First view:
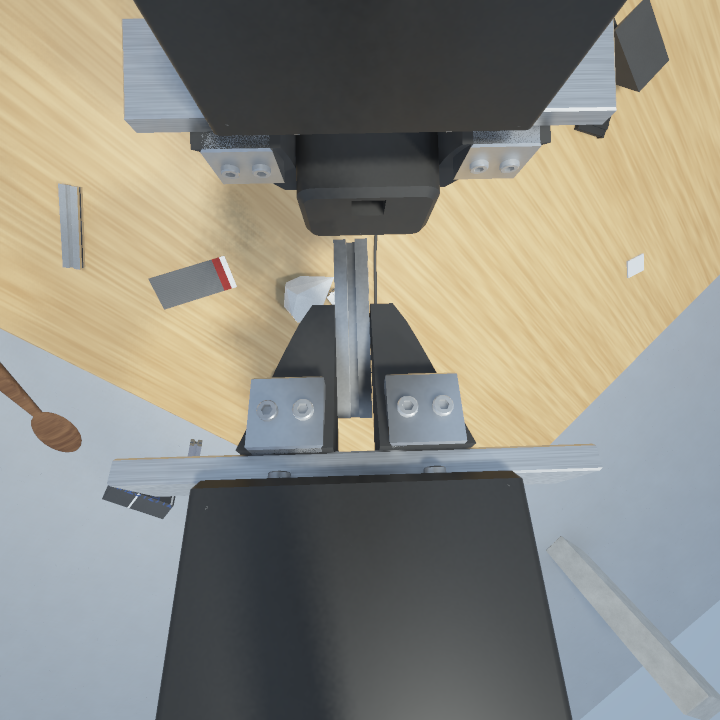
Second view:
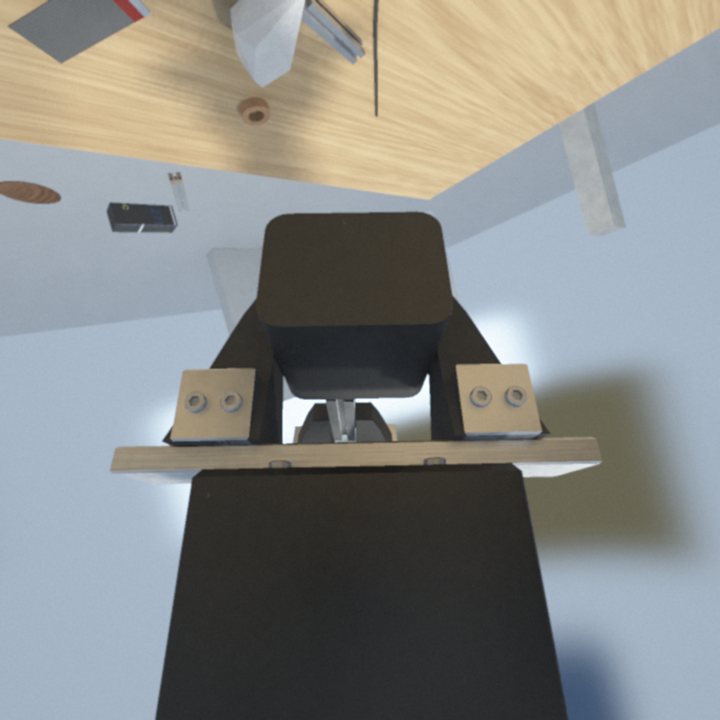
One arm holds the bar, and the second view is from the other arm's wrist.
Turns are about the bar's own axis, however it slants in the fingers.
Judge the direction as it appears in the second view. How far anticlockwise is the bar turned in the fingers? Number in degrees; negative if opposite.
-3.5
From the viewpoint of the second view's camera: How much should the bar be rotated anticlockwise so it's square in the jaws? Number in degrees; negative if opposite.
3.5
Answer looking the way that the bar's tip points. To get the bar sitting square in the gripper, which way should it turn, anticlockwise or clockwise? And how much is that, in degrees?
3.5 degrees clockwise
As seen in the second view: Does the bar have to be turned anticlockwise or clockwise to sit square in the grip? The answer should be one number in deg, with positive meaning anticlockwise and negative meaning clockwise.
3.5
